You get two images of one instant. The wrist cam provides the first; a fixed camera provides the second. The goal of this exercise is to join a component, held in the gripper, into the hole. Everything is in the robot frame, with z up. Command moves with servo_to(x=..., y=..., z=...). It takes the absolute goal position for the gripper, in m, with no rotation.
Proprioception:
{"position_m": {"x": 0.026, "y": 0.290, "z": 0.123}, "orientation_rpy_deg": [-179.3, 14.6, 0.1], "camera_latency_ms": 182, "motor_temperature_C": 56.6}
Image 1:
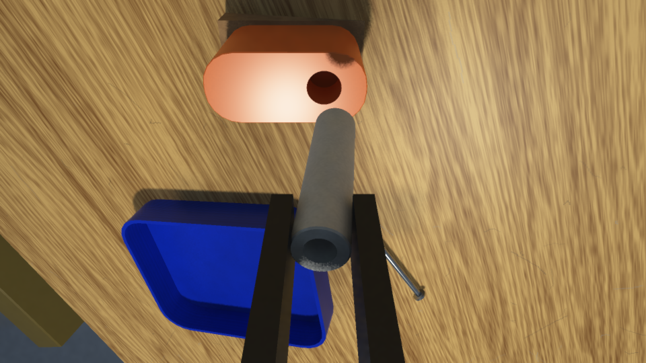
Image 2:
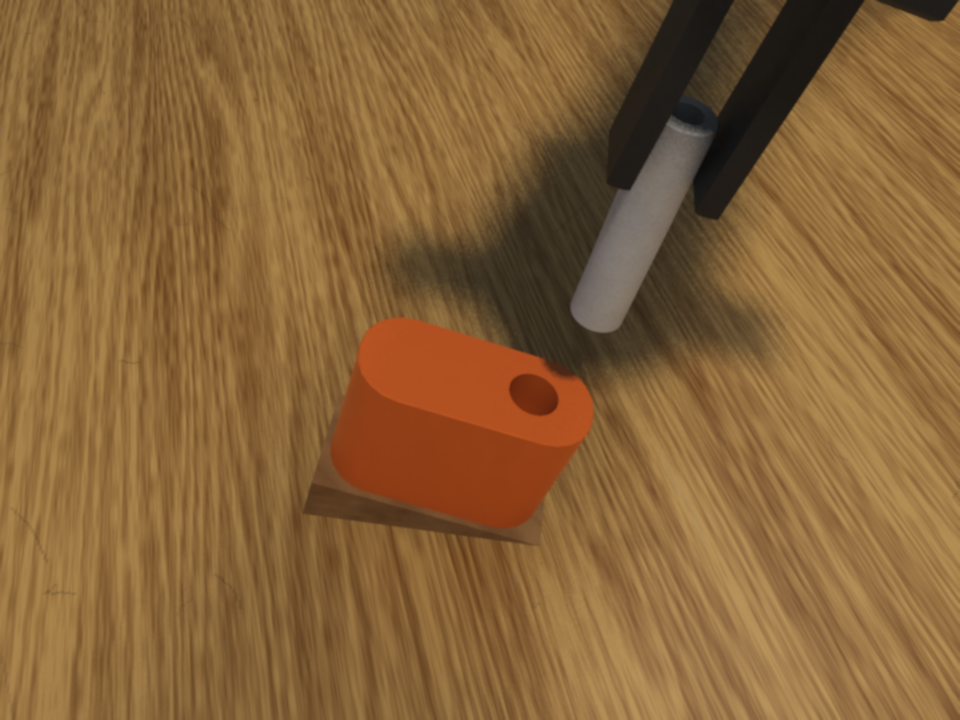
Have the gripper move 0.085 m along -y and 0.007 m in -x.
servo_to(x=0.019, y=0.205, z=0.123)
